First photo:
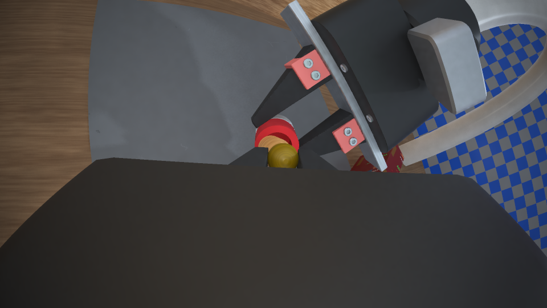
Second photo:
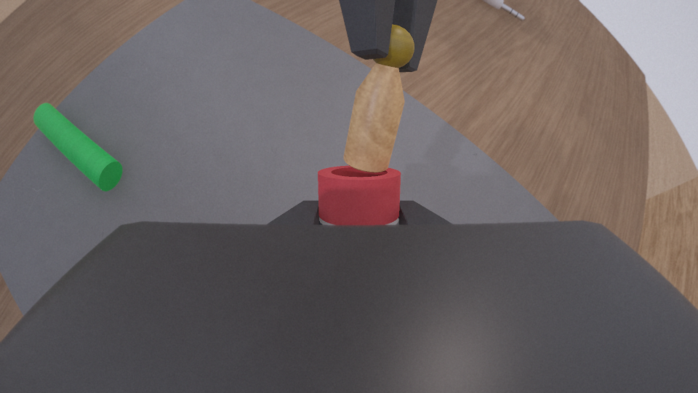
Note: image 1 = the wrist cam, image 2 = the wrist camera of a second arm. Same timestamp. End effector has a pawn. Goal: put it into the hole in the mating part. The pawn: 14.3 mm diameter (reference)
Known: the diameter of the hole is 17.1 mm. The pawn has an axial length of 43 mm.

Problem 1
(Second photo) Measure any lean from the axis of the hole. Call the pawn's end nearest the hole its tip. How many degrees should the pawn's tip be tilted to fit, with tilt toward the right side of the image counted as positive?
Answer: 11°

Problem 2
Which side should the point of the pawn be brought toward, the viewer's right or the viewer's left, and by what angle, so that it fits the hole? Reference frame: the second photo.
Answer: The viewer's right, 11°

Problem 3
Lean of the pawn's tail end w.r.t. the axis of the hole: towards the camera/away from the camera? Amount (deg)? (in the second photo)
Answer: Towards, 14°

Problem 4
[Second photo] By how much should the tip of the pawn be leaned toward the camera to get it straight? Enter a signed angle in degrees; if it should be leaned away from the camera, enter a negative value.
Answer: 14°

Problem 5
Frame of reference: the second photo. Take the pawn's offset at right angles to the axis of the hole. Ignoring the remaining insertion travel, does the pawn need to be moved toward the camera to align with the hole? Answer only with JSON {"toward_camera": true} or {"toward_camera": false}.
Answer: {"toward_camera": true}
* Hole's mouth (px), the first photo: [276, 146]
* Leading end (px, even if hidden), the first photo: [270, 148]
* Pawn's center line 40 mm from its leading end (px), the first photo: [284, 160]
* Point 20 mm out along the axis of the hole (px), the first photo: [279, 163]
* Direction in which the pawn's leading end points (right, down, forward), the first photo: [-0.16, -0.15, 0.98]
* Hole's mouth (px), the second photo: [359, 171]
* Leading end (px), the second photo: [365, 163]
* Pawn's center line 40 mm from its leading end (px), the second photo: [394, 34]
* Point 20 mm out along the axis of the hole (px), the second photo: [359, 105]
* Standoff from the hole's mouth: 2.2 mm
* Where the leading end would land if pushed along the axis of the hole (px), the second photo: [365, 170]
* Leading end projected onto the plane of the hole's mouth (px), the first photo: [270, 146]
